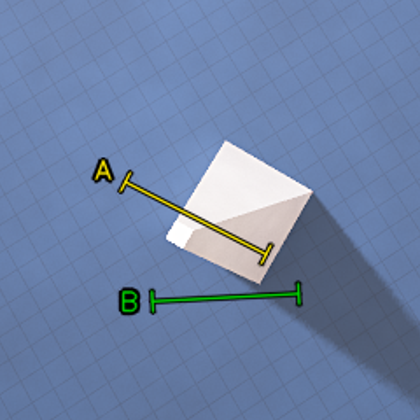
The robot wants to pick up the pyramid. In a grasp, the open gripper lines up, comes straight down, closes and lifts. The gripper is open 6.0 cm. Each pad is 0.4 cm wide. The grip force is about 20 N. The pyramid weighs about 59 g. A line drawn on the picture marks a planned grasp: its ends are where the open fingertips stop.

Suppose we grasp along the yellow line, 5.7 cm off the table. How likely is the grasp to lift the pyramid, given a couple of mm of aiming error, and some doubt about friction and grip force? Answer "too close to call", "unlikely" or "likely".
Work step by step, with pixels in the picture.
Open fingertips: (125, 181) and (266, 254)
Way in: clear.
The fingers overlap it by 2.3 cm from their tips.
Width at the pads: 1.8 cm
Once gripped, the pads press on it about 15° from head-on.
Weight: about 59 g
Center of mass: (227, 216), 0.2 cm horizontally from the middle of where it's gripped
The pads can hold that.
Answer: likely
